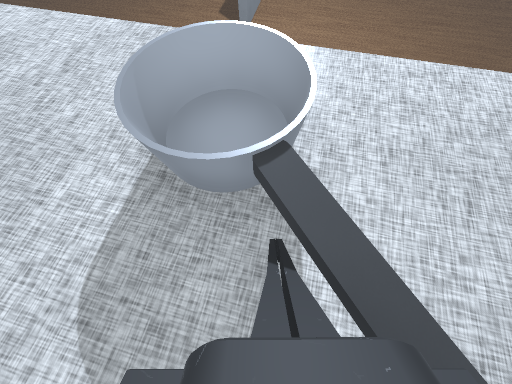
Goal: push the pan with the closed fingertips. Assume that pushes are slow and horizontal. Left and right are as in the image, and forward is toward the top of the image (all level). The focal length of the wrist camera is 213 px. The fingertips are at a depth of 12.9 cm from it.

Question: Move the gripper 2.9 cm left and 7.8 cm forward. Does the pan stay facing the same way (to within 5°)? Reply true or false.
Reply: true

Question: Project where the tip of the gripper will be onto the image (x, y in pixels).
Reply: (233, 138)

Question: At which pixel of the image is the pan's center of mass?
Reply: (230, 124)
